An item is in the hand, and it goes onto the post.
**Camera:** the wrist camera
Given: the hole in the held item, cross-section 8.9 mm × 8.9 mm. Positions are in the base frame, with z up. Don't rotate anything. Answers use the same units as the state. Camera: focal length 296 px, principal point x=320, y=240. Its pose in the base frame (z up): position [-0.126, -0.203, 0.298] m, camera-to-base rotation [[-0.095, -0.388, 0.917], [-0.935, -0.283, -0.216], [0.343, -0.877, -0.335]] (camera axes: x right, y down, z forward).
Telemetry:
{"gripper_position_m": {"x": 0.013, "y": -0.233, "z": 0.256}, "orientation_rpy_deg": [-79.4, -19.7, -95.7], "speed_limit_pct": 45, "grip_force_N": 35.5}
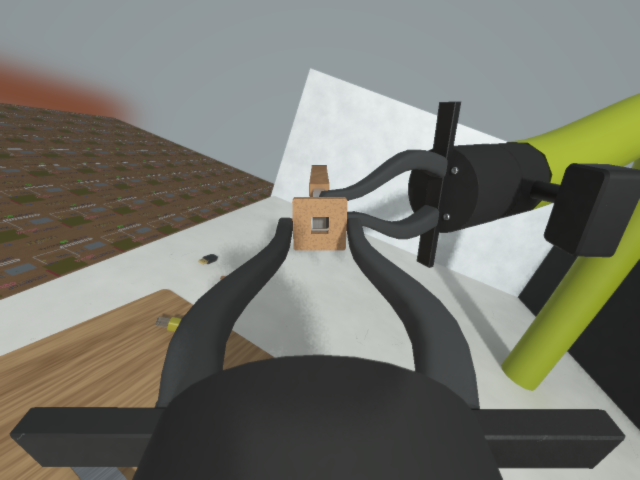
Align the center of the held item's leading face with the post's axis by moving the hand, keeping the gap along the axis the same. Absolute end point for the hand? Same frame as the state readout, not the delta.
{"x": 0.013, "y": -0.234, "z": 0.254}
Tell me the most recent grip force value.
35.5 N
